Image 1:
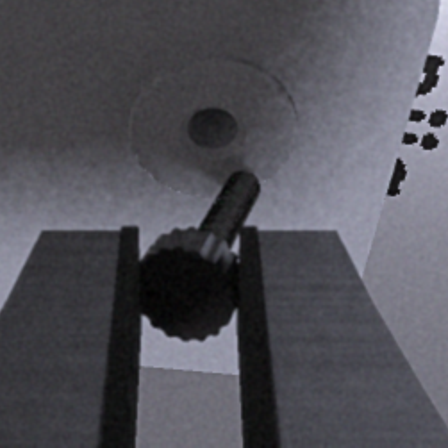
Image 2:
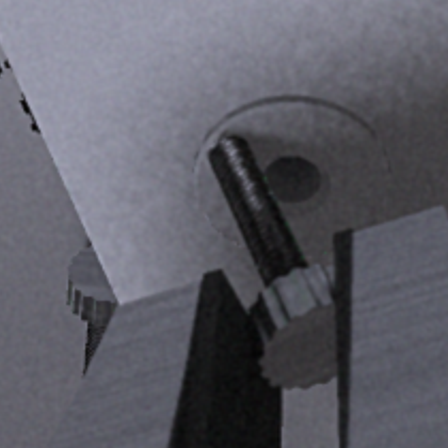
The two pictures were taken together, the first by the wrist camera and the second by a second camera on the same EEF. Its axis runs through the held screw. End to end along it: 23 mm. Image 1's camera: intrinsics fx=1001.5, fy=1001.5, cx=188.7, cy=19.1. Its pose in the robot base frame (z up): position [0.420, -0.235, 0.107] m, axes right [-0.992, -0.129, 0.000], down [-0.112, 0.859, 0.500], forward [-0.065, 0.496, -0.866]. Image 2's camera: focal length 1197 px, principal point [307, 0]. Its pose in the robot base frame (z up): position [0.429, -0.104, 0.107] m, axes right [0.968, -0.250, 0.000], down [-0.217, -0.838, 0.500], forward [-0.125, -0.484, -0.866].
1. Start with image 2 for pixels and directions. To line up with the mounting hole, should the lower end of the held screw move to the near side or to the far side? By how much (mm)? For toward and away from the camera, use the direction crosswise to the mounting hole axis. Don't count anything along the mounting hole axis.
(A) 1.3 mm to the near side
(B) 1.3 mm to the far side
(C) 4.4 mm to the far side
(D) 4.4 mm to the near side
C

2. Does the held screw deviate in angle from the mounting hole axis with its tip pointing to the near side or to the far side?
near side

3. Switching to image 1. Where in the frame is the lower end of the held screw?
[244, 185]

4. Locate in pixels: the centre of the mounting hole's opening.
[212, 133]

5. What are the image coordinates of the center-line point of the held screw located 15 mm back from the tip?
[206, 251]

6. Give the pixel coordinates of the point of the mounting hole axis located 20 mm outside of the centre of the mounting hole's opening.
[217, 266]

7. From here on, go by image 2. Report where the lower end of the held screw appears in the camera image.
[227, 150]

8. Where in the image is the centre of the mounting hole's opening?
[291, 186]

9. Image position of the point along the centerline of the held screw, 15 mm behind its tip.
[284, 270]

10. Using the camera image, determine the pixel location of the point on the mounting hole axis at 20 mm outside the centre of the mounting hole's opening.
[288, 348]

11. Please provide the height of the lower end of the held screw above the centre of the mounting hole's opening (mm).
0.8

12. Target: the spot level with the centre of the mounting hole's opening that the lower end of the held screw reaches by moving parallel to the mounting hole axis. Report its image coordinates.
[228, 144]

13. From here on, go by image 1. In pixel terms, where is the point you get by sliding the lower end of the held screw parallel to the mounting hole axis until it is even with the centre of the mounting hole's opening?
[243, 181]
